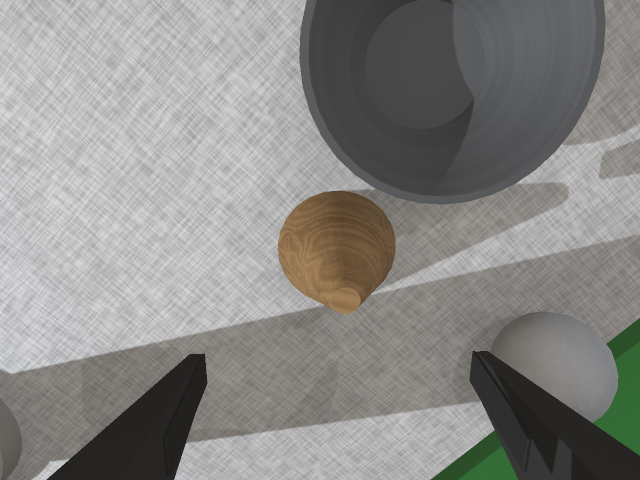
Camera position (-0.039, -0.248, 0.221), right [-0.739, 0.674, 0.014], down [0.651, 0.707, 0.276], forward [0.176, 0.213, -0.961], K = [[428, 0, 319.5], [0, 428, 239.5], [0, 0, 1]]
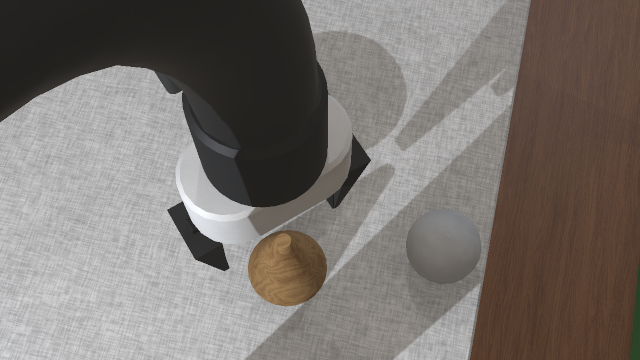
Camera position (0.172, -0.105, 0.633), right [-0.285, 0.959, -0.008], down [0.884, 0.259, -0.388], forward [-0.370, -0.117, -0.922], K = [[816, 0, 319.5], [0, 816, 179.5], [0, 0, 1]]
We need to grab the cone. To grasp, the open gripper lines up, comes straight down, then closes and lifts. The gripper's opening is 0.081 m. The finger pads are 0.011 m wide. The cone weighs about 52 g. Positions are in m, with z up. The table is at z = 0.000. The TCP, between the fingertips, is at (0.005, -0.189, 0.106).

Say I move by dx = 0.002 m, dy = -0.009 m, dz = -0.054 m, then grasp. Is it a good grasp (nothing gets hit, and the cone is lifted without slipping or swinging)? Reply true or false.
true

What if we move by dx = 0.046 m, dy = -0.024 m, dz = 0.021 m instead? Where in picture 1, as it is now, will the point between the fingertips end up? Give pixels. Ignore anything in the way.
(154, 457)

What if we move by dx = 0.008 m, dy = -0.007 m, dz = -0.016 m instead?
(305, 341)

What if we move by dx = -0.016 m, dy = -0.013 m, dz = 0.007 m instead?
(353, 316)

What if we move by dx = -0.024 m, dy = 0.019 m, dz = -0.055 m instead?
(403, 288)
